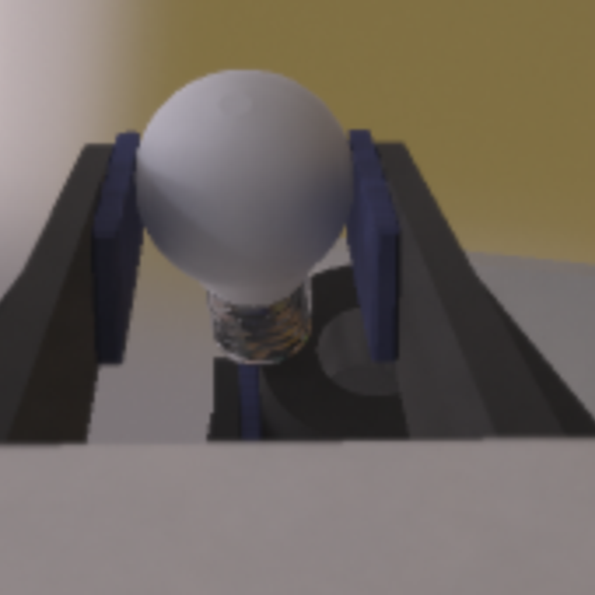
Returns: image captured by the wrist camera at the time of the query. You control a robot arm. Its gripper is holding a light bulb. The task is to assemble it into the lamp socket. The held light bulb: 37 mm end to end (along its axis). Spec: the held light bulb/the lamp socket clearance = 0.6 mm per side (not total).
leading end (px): [262, 327]
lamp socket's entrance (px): [373, 350]
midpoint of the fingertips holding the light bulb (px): [244, 186]
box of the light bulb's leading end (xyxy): [213, 288, 311, 367]
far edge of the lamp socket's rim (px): [374, 306]
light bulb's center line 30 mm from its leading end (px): [241, 154]
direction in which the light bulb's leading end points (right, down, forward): [0.07, 0.62, 0.78]
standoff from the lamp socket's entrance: 3.4 mm
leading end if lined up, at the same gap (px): [374, 332]
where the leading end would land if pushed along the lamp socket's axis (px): [262, 344]
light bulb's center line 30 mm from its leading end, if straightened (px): [263, 148]
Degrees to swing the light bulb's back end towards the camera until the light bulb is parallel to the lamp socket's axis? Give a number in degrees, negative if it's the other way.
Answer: -2
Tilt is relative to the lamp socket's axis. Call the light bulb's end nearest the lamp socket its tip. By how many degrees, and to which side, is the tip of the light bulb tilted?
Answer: 4° to the right
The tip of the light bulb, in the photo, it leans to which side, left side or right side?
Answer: right
